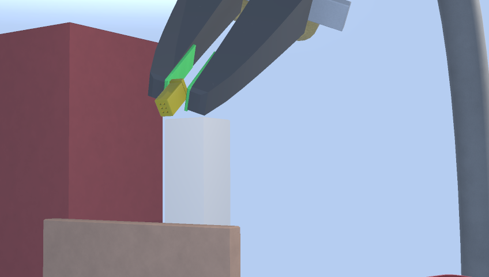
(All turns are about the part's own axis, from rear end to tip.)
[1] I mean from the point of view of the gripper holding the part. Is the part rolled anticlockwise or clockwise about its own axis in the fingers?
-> clockwise

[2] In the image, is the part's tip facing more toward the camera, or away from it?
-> toward

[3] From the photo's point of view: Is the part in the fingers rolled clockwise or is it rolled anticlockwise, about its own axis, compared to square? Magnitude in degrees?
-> 27° anticlockwise

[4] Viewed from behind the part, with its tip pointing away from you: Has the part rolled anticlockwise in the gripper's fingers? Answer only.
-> no

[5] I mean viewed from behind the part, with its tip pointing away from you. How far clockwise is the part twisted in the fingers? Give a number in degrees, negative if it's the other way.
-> +27
